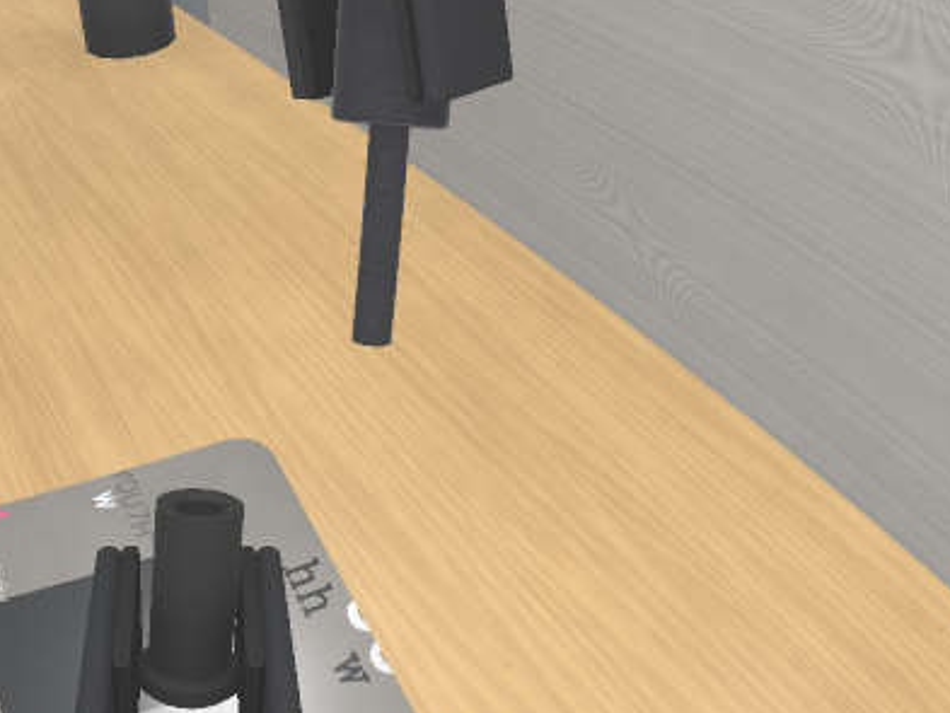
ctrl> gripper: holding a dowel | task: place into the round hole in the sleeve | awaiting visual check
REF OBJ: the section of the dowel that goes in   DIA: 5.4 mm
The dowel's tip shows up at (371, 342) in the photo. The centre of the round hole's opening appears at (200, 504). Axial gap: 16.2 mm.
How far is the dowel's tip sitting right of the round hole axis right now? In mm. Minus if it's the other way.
20
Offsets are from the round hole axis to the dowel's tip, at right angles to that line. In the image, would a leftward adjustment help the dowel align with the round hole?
Yes
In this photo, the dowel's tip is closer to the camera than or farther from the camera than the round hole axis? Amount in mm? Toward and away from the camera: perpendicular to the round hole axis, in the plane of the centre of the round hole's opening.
farther, 23 mm
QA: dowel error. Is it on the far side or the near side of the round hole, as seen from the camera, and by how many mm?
Far side, 23 mm
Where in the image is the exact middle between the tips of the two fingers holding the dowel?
(401, 88)
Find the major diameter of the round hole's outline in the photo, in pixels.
51 px
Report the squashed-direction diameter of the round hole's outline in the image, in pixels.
19 px
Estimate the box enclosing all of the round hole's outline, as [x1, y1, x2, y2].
[174, 495, 225, 514]
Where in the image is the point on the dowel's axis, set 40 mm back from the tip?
(394, 43)
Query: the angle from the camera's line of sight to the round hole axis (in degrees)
68°
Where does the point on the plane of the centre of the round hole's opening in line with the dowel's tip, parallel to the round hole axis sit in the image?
(359, 456)
